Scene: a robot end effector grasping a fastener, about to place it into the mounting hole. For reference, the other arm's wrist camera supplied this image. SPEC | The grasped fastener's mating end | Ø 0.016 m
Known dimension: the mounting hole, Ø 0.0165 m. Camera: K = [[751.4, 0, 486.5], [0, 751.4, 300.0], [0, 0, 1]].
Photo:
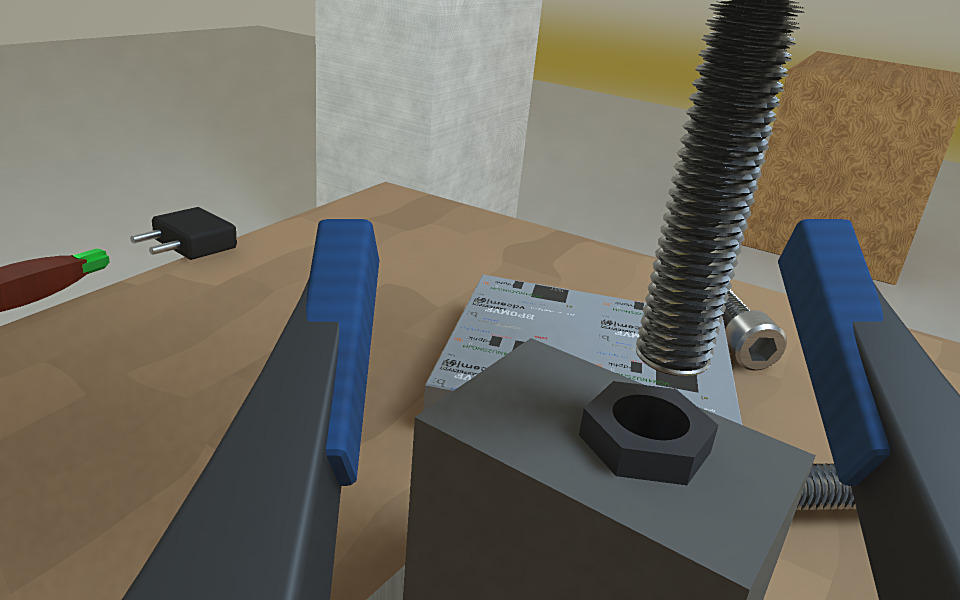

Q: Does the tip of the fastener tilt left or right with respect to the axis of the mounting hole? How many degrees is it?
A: 0°
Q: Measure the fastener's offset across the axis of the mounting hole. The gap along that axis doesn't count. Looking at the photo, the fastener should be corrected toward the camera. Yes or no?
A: Yes
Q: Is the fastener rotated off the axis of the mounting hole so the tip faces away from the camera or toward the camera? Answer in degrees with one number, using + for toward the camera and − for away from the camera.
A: 0
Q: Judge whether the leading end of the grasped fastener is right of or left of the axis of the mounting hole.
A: Right
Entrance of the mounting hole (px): (651, 416)
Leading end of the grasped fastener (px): (671, 357)
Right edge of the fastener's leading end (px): (706, 366)
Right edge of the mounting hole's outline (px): (690, 426)
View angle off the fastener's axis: 62°
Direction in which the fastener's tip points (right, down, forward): [-0.10, 0.89, 0.44]
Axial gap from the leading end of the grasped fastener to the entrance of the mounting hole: 12.2 mm
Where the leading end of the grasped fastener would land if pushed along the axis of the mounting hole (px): (660, 405)
